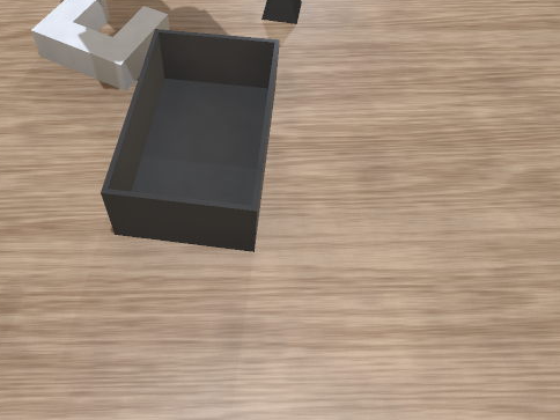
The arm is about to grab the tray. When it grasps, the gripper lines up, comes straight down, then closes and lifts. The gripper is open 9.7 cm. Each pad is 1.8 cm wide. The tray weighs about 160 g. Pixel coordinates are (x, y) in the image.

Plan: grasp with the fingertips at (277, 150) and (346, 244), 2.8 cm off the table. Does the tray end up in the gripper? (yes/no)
no
